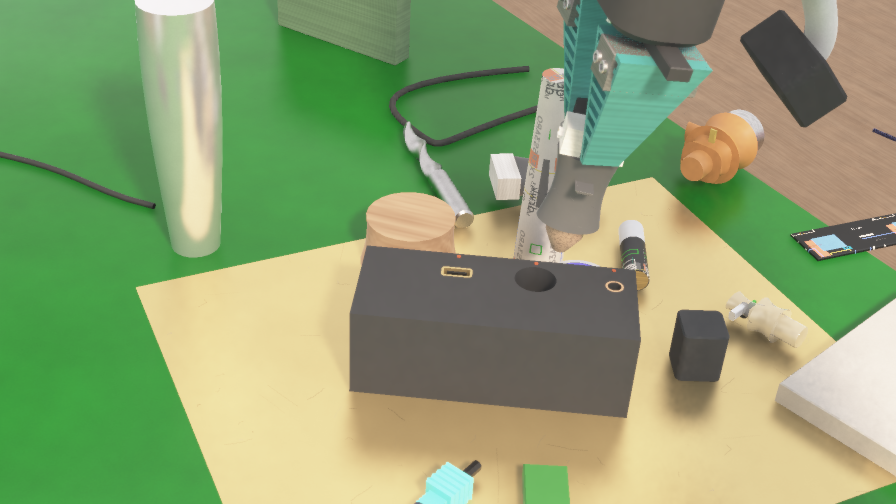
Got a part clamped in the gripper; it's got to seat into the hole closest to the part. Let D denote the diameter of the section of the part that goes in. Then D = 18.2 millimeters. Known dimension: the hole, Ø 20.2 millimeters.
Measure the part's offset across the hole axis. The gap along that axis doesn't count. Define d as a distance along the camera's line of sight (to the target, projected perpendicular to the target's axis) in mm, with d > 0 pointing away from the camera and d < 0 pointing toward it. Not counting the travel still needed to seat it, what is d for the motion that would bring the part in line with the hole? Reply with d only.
-8
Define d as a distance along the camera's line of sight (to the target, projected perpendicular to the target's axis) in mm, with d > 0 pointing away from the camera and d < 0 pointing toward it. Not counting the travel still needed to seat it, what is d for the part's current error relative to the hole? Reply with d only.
8
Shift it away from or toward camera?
Toward
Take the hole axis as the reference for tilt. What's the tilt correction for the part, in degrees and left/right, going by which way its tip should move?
9° right
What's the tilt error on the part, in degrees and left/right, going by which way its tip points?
9° left
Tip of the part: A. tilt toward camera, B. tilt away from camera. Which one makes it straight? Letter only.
A
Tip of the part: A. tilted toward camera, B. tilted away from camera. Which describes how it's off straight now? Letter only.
B
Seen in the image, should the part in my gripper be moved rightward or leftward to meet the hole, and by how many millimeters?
Leftward, 9 mm
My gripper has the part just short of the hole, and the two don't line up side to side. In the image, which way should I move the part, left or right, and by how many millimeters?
Left, 9 mm
